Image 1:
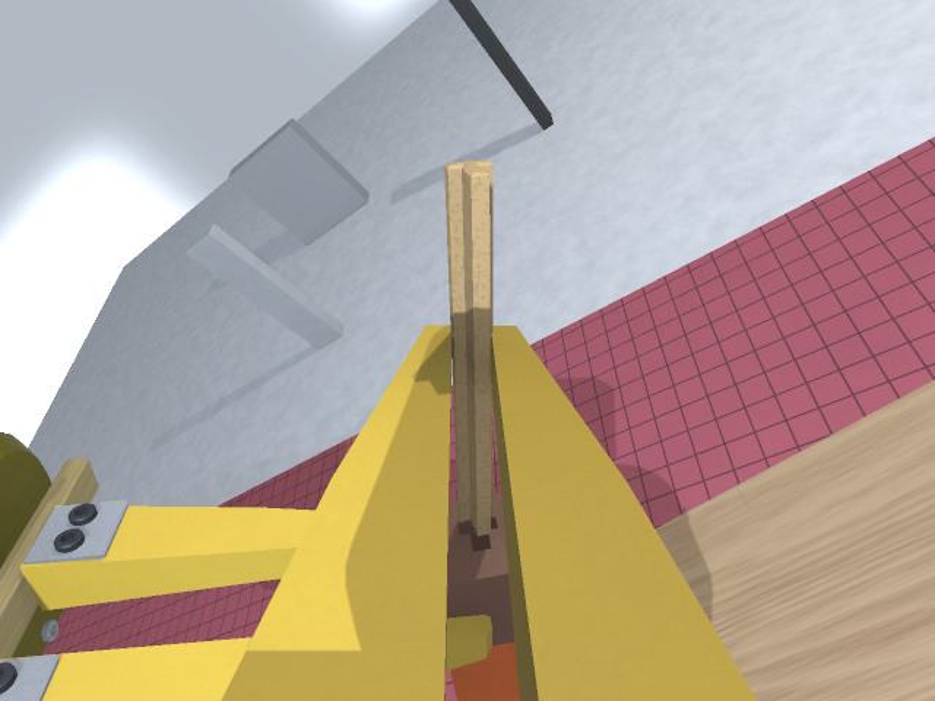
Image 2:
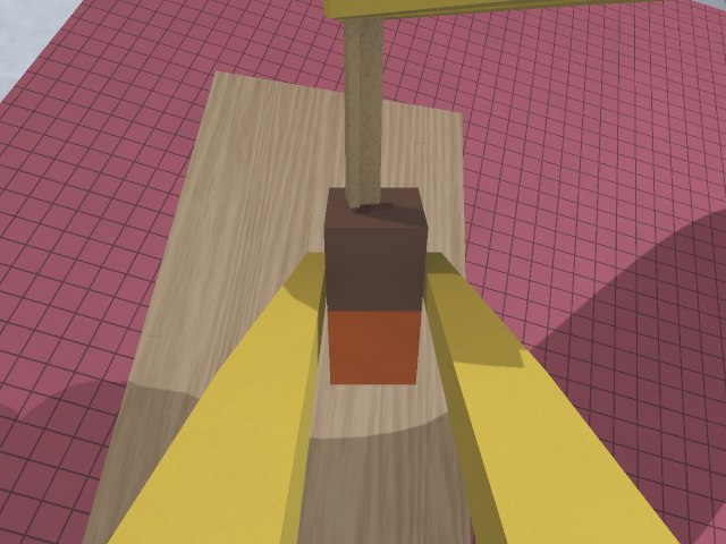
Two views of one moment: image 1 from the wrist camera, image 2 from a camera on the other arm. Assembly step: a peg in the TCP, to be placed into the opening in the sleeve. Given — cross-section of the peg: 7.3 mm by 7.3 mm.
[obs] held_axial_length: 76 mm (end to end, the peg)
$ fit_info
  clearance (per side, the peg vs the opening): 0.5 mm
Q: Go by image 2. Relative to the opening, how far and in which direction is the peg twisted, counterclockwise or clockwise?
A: It's twisted 9° counterclockwise.

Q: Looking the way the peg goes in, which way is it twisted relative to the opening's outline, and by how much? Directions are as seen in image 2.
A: Counterclockwise, 9°

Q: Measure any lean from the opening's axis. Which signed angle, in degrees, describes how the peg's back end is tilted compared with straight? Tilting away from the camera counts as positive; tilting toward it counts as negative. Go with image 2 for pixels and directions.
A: +6°

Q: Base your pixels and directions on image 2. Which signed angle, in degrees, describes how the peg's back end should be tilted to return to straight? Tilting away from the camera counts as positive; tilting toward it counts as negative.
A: -6°

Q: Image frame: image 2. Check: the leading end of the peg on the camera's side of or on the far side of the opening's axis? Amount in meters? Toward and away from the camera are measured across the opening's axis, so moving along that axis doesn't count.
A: 0.0003 m to the far side

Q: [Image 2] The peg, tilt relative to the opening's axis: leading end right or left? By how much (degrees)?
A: 0°
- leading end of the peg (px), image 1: [478, 524]
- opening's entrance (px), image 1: [479, 534]
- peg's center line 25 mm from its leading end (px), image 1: [477, 431]
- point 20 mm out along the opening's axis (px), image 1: [468, 463]
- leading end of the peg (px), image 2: [363, 204]
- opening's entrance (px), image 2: [374, 206]
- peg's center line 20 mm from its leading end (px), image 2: [363, 114]
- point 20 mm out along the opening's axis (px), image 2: [376, 118]
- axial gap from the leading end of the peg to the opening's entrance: 0.0004 m
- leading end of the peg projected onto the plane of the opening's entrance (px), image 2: [363, 205]
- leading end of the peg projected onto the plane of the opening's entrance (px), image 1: [479, 525]
